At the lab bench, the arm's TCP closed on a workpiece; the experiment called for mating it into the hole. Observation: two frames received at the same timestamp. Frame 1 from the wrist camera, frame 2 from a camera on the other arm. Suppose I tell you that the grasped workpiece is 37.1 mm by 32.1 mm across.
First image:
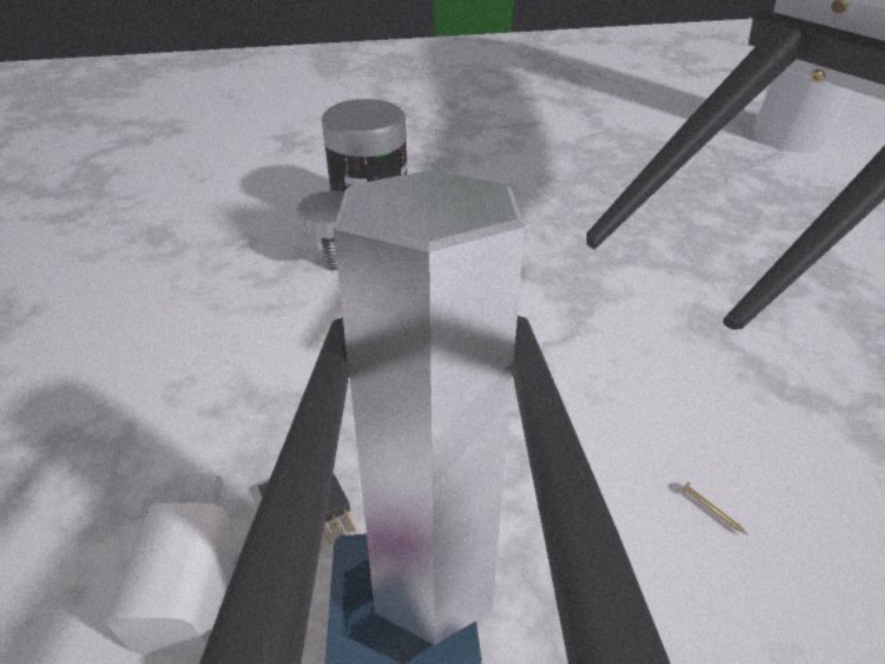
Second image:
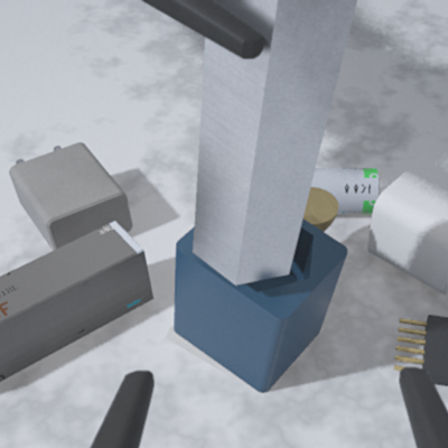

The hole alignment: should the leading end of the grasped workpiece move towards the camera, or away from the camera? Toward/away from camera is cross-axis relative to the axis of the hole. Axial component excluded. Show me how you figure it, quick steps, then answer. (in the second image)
The second image: tip at (245, 244), hole at (263, 247)
The first image: tip at (433, 584), hole at (401, 597)
Let g be the gap along the axis, d the offset away from the second image's camera, and s the offset to the right in the second image
s ≈ -6.2 mm
In the second image it looks -0.2 mm out along the axis: 0.67 g + 0.75 d + 0.01 s = -0.2
In the first image it looks 2.6 mm out along the axis: 0.54 g - 0.39 d + 0.75 s = 2.6
Solving: g = 8.1 mm, d = -7.4 mm
So: Away
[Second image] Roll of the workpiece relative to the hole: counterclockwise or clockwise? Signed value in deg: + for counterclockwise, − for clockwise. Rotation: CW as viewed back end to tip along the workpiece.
-4
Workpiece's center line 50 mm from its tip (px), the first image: (431, 459)
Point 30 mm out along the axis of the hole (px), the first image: (397, 531)
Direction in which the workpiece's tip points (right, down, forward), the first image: [0.00, 0.83, 0.56]
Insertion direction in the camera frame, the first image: [0.00, 0.83, 0.56]
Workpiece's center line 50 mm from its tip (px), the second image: (265, 121)
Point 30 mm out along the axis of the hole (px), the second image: (275, 184)
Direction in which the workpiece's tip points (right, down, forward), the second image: [-0.16, 0.48, 0.86]
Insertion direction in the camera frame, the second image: [-0.16, 0.48, 0.86]
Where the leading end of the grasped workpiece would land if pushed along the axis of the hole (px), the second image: (243, 260)
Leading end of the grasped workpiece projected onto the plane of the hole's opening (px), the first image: (433, 600)
